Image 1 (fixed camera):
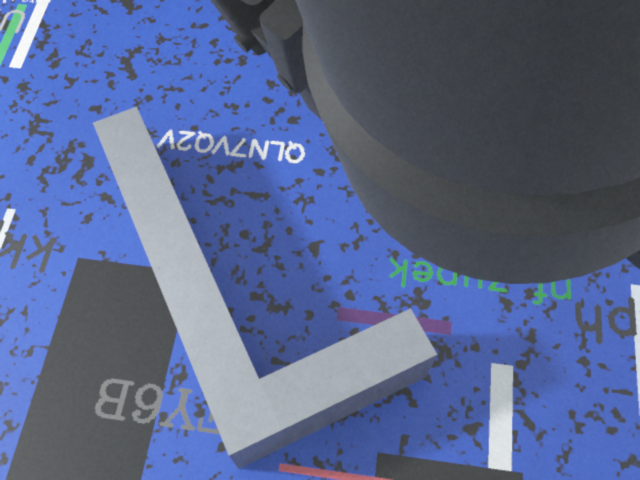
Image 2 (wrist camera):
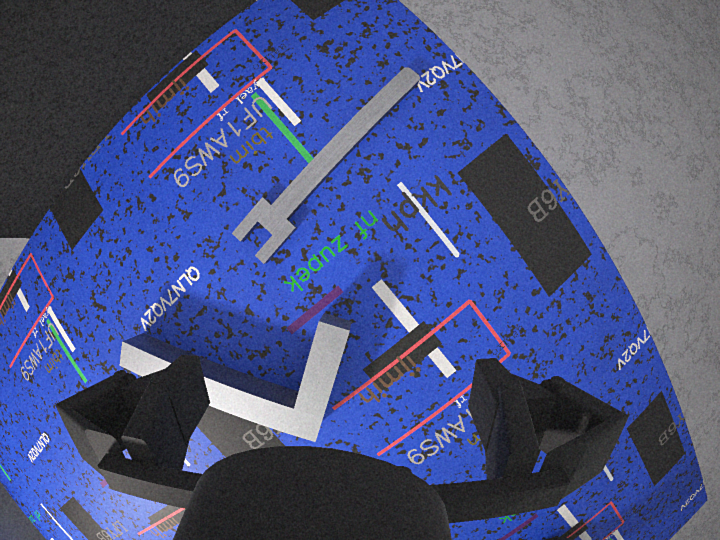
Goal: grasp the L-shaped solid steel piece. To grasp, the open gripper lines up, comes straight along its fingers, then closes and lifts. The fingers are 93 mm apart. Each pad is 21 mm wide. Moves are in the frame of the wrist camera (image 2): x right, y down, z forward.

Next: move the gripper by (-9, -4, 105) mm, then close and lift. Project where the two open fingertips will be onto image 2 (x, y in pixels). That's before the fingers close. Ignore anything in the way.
(257, 325) and (407, 326)

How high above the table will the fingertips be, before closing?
19 mm

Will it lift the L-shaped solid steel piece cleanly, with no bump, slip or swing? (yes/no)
no

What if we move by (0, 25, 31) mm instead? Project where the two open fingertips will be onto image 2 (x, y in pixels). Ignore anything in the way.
(236, 413) and (447, 416)

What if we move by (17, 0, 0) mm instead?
(248, 384) and (516, 380)

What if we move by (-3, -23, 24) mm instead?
(217, 309) and (448, 310)

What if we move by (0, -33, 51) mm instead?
(244, 283) and (441, 283)

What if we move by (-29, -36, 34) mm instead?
(174, 276) and (382, 276)

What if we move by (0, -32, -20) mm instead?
(173, 292) and (496, 293)

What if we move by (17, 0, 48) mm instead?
(278, 354) and (477, 352)

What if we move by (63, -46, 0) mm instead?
(386, 249) and (622, 252)
